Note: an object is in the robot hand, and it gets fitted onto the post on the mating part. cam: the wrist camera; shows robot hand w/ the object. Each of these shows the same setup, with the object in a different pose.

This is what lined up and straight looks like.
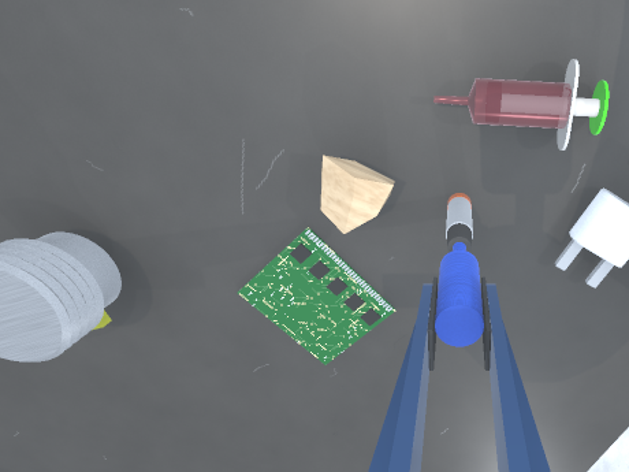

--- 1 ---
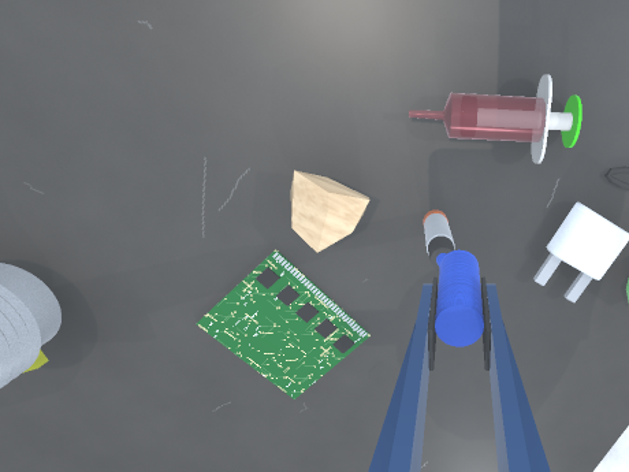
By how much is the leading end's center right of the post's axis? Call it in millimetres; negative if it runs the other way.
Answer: 5.6

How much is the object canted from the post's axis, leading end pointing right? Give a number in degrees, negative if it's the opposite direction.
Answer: 7

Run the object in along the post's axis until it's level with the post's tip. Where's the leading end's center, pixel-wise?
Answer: [459, 266]

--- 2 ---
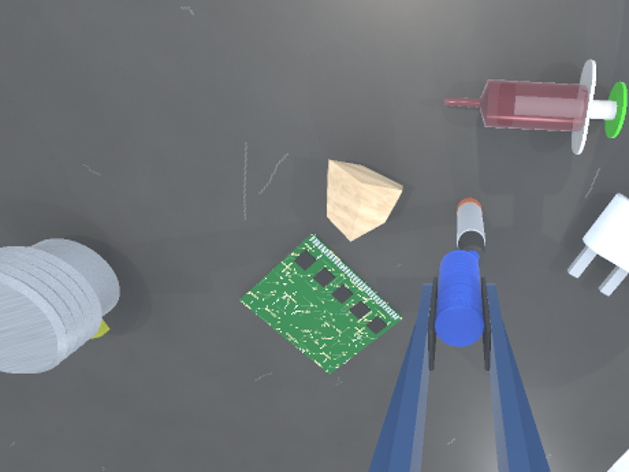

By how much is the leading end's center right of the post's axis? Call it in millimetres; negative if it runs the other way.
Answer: -5.2

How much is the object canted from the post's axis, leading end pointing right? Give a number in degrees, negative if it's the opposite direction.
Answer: 0

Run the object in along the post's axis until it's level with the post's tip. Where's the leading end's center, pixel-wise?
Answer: [459, 267]

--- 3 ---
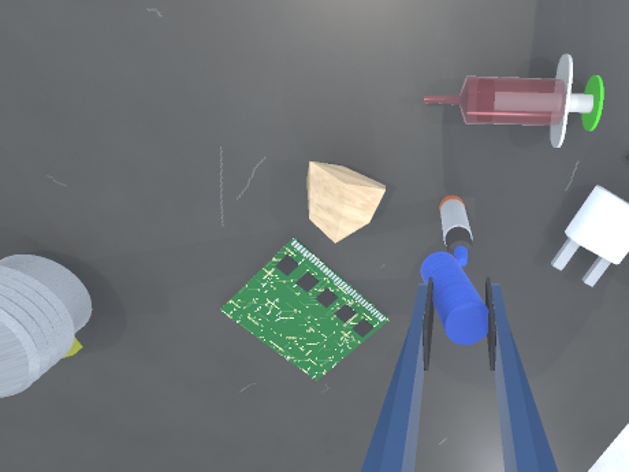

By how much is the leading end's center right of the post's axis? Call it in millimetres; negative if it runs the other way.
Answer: -9.4

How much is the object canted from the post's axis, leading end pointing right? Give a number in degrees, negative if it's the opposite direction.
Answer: -10

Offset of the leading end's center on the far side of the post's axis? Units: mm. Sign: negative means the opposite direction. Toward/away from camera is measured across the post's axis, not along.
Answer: 1.1

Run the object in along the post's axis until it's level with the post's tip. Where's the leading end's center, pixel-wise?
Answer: [439, 268]

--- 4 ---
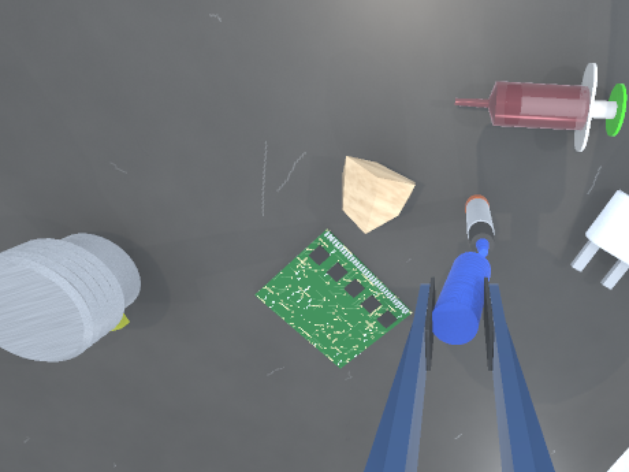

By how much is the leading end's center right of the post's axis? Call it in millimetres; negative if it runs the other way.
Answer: -5.5

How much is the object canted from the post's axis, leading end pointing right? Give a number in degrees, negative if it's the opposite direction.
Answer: 9

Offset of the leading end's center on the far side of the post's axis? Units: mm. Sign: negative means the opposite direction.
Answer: 1.4

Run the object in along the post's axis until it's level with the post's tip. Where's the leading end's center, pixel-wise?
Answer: [470, 257]

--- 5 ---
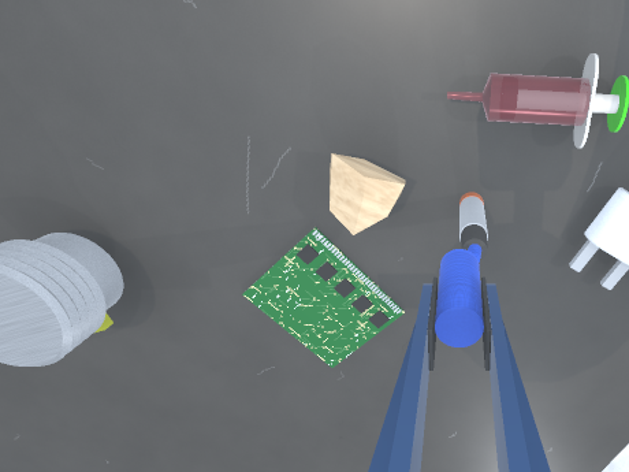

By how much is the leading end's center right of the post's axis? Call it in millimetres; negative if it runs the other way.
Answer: -6.3

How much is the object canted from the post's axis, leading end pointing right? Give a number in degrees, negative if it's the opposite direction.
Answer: 0

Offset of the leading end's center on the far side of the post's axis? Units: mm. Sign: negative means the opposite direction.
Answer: 1.2

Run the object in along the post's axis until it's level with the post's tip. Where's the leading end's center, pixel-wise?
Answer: [459, 263]

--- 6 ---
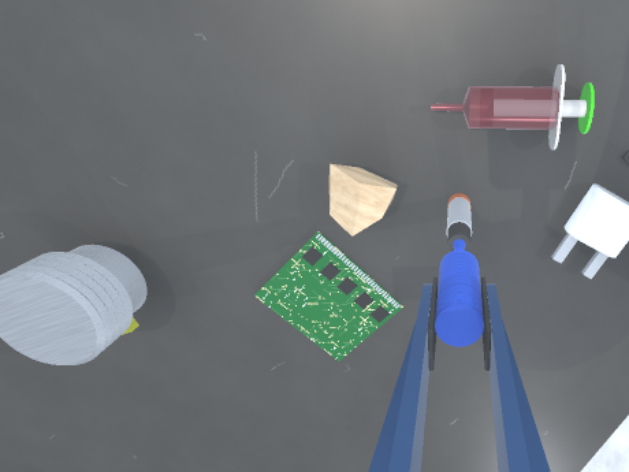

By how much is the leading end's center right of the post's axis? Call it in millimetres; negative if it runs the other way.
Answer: 0.1

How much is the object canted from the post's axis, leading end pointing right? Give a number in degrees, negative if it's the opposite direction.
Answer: 0

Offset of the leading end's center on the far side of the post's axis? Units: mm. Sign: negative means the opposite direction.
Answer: -4.6

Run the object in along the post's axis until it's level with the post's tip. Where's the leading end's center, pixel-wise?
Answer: [459, 243]

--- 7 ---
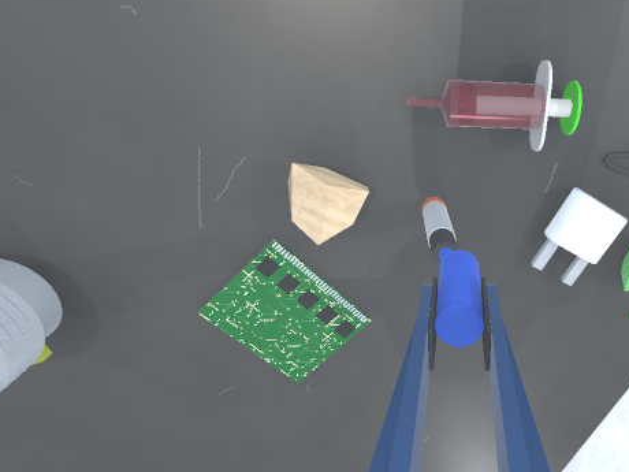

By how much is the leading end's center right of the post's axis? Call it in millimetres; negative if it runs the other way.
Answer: 4.0

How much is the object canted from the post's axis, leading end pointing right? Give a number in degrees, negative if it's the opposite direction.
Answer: 7

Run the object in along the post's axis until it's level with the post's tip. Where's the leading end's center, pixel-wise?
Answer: [458, 262]
